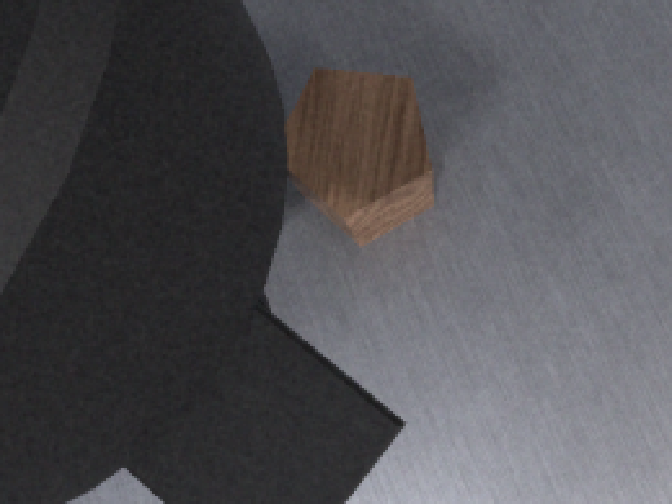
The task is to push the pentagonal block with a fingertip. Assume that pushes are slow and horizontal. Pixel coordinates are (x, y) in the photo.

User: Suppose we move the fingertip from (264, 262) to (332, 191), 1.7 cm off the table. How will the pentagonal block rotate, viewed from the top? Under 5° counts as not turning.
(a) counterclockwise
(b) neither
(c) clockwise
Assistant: b
